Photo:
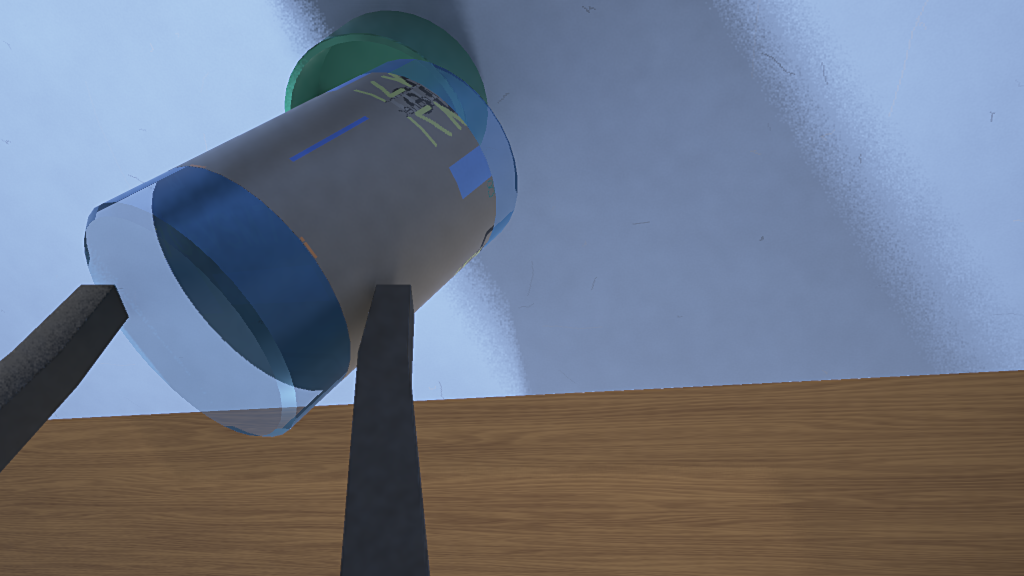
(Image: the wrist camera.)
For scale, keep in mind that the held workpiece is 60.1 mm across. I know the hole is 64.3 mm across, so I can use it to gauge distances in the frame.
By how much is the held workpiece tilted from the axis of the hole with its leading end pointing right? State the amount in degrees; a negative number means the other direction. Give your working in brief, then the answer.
Leading end at [434, 157]
50 mm back along its center line: [319, 238]
If it were straight, that would be at [376, 245]
The difference has a component of 62.9 px left
At about 3.83 px/mm, that's 62.9 / 3.83 = 16.4 mm
Its back end leans asin(16.4 / 50) = 19° that way, so its leading end points right
Answer: 19
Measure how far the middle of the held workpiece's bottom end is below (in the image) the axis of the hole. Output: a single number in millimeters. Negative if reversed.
-9.8
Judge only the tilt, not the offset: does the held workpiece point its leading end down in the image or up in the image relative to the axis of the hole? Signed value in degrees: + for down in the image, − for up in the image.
-2
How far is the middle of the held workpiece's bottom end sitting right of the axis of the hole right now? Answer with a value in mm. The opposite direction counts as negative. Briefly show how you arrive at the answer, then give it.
Leading end at [434, 157], hole at [375, 132]
Gap along the axis ≈ 34.6 mm
Pushed straight in, it lands at [463, 113]
Its miss has a component of 90.5 px right
Scale that way ≈ 2.75 px/mm
Offset = 90.5 / 2.75 = 32.9 mm
Answer: 32.9
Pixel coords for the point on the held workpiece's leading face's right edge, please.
[515, 179]
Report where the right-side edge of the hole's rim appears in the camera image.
[462, 139]
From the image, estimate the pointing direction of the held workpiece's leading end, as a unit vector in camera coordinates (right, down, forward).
[0.51, -0.54, 0.67]
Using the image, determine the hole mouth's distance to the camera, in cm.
25.3 cm
